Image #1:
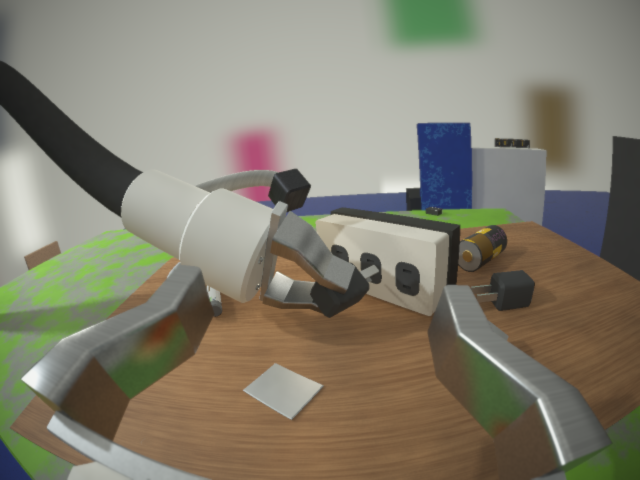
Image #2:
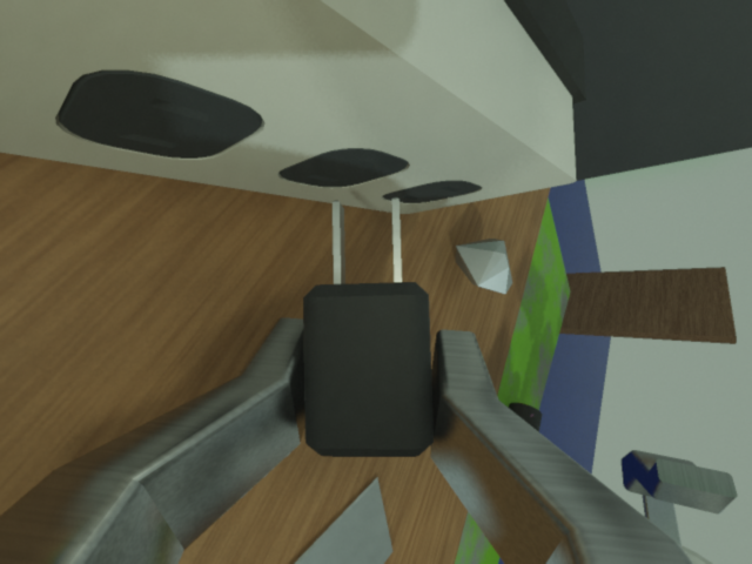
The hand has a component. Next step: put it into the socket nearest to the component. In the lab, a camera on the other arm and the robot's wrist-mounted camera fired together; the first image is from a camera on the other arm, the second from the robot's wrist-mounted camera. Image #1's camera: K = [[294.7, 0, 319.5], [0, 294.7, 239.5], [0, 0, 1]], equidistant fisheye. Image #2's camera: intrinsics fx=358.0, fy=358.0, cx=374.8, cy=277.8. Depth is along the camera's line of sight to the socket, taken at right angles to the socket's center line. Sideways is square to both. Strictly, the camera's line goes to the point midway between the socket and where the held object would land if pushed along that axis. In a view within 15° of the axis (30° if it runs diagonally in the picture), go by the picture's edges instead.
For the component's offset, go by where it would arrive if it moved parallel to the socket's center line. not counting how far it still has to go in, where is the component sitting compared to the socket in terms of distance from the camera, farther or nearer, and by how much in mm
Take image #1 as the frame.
nearer, 5.3 mm

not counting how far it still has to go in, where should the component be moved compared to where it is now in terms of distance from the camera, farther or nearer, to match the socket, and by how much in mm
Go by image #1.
farther, 5.3 mm

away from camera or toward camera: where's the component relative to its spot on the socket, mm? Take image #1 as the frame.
toward camera, 5.3 mm

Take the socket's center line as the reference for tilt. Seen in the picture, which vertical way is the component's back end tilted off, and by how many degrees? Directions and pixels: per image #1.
Up, 3°

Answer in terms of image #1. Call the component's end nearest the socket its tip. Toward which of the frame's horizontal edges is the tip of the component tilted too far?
Toward the bottom edge

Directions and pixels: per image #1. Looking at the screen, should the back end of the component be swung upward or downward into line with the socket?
downward

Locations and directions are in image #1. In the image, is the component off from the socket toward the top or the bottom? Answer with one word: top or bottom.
bottom

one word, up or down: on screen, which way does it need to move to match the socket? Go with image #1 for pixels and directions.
up

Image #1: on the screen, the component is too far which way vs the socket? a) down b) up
a

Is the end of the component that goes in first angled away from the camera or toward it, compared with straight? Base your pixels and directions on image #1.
toward

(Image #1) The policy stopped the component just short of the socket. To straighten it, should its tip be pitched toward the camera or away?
Its tip should be pitched away from the camera.

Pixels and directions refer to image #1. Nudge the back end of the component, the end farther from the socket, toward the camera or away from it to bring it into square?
Toward the camera

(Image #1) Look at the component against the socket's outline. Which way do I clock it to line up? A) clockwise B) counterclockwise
B
